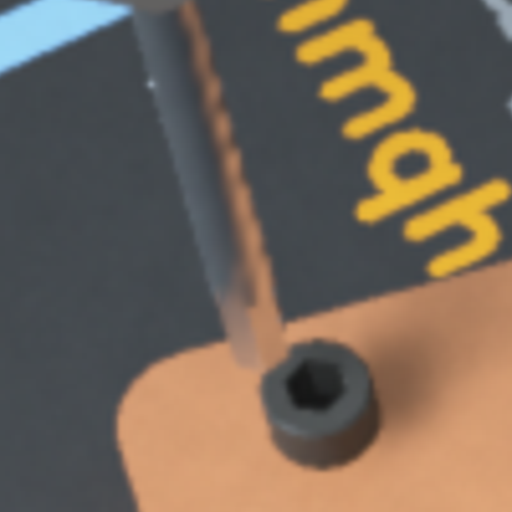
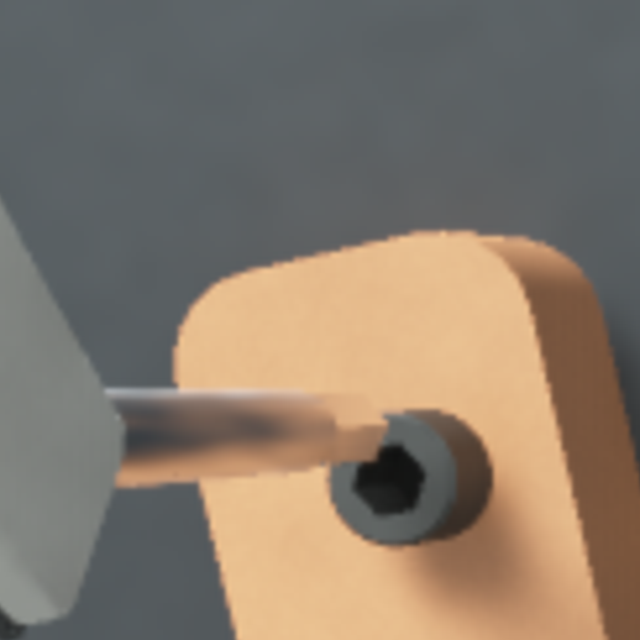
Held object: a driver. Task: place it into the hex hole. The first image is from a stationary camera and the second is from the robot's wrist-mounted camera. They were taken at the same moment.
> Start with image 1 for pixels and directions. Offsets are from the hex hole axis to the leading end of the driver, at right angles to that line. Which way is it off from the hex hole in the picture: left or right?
Left
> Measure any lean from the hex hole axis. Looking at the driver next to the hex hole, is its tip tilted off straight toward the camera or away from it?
Its tip is tilted off toward the camera.
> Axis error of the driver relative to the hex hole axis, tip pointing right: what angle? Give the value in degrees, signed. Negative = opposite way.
+0.1
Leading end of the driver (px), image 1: [260, 350]
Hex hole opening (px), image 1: [315, 385]
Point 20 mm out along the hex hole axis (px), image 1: [286, 272]
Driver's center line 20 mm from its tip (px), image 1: [222, 214]
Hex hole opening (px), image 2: [389, 480]
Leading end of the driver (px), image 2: [351, 429]
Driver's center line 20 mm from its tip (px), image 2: [234, 434]
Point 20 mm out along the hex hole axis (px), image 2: [248, 497]
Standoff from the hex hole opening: 6 mm
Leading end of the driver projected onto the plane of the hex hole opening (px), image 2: [393, 426]
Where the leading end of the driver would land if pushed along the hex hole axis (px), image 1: [270, 385]
